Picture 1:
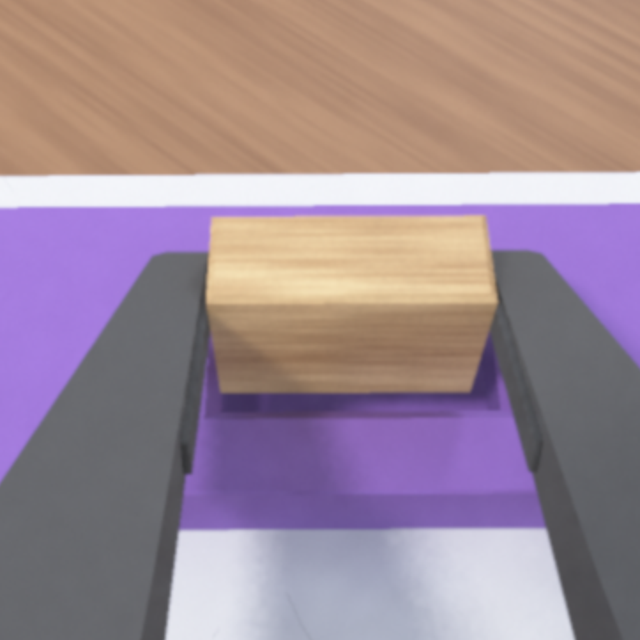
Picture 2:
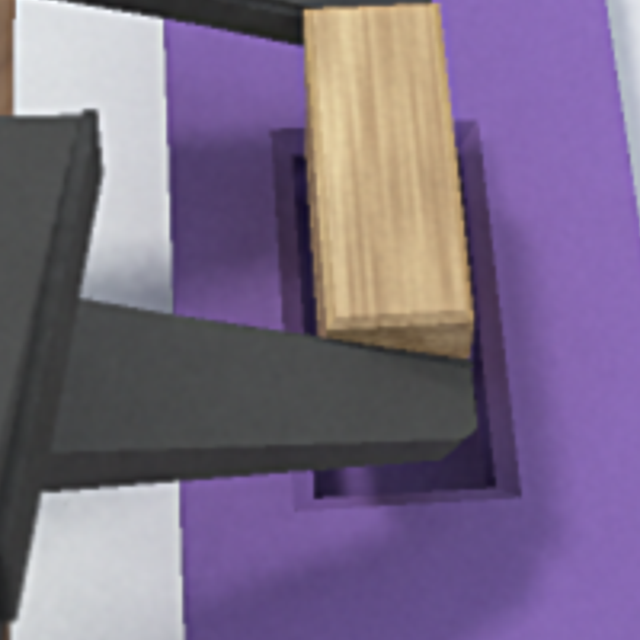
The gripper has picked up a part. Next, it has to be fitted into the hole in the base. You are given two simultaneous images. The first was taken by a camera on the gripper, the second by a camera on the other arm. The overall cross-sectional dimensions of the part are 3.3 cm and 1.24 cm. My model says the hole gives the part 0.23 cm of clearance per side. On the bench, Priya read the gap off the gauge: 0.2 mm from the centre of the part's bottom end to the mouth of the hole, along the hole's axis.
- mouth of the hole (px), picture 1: (359, 349)
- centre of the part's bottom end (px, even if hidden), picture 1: (343, 354)
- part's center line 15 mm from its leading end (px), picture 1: (347, 294)
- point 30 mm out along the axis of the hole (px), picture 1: (372, 213)
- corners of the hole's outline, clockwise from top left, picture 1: (224, 297), (490, 296), (503, 404), (220, 405)
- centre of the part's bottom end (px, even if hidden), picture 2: (379, 285)
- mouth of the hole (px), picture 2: (390, 305)
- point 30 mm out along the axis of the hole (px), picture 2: (401, 134)
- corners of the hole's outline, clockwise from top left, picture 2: (291, 145), (460, 136), (498, 479), (314, 490)
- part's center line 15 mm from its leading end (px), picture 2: (383, 204)
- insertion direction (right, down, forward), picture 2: [-0.03, 0.49, 0.87]
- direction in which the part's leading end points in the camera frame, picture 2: [-0.03, 0.49, 0.87]
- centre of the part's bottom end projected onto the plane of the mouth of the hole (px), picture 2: (379, 286)
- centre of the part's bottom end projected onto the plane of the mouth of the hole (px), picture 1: (343, 355)

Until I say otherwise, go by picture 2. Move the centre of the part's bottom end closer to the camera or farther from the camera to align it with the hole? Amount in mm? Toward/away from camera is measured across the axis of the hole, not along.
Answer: 2.0 mm closer

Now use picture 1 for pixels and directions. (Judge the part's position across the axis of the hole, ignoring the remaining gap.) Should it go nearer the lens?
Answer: No

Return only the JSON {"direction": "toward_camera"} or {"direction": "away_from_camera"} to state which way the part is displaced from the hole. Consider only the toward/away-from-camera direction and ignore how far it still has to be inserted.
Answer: {"direction": "toward_camera"}
